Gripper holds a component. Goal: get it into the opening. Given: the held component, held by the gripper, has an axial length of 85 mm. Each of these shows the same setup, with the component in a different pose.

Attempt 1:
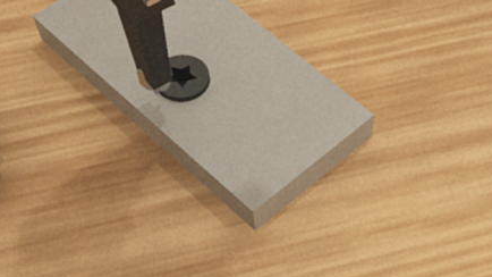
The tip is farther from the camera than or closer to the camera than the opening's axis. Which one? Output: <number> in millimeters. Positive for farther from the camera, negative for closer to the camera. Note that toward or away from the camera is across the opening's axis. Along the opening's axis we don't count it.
-7.1
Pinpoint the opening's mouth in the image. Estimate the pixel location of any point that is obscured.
(181, 75)
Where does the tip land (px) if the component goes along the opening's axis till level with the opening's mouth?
(160, 99)
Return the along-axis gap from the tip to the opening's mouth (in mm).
4.9 mm

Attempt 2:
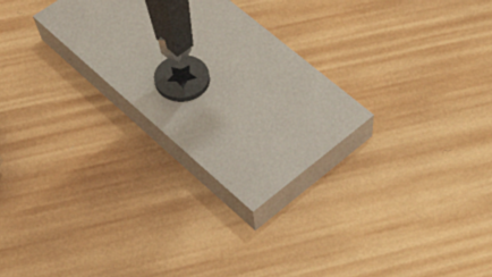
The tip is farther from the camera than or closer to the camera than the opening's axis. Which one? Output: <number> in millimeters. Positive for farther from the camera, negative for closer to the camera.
0.0
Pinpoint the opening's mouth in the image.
(181, 75)
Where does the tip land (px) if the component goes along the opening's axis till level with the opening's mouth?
(181, 75)
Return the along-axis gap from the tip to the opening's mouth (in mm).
8.4 mm

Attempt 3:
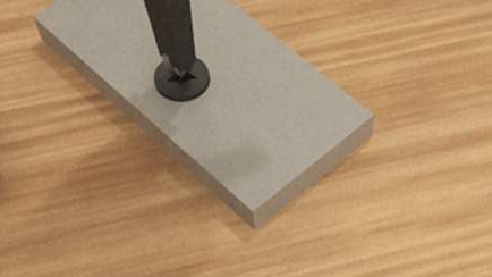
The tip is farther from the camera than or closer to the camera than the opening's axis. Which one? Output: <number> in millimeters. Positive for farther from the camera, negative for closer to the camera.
0.0
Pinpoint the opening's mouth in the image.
(181, 75)
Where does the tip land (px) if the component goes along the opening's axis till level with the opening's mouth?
(181, 75)
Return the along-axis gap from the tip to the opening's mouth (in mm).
2.2 mm

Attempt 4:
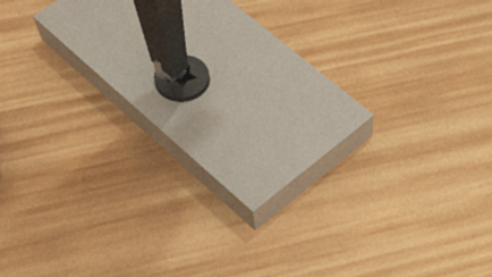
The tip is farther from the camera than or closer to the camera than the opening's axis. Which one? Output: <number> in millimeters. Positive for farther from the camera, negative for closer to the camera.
-1.9
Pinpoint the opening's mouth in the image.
(181, 75)
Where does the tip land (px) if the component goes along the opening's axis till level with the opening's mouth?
(173, 82)
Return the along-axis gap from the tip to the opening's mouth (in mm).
2.5 mm

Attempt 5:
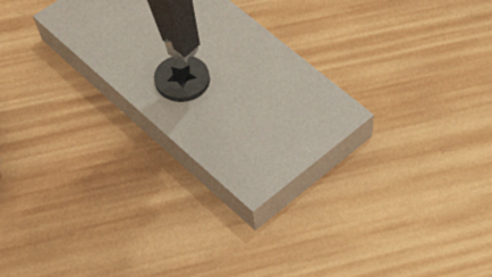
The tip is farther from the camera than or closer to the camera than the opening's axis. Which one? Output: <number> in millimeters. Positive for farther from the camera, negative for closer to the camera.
-2.4
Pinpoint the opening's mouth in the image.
(181, 75)
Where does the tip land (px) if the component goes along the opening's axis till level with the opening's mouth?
(189, 81)
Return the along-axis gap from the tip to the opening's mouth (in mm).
10.8 mm

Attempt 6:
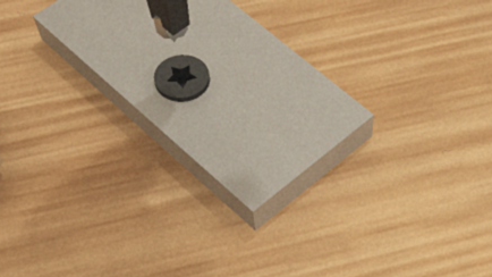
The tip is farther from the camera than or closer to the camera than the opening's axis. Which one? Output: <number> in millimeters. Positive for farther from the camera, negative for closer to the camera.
-0.1
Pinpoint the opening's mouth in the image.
(181, 75)
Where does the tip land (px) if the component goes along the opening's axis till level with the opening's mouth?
(181, 76)
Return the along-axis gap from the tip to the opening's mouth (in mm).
16.3 mm

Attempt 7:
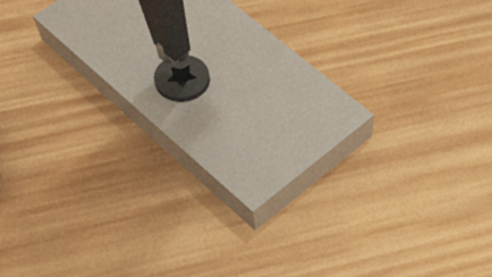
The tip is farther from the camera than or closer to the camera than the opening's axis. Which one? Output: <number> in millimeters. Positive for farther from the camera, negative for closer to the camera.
1.5
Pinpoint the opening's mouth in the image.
(181, 75)
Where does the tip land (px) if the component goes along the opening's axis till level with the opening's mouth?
(178, 72)
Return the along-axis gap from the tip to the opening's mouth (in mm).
5.5 mm

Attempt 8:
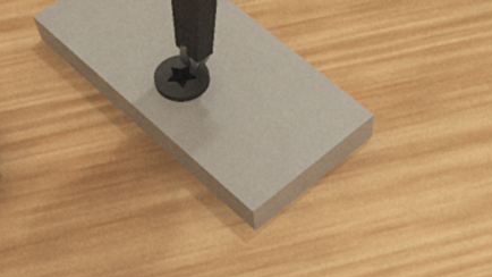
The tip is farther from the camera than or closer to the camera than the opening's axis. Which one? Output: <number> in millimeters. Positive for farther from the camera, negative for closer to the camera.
2.6
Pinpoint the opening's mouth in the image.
(181, 75)
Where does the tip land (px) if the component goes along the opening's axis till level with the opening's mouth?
(195, 66)
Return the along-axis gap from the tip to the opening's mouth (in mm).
1.7 mm
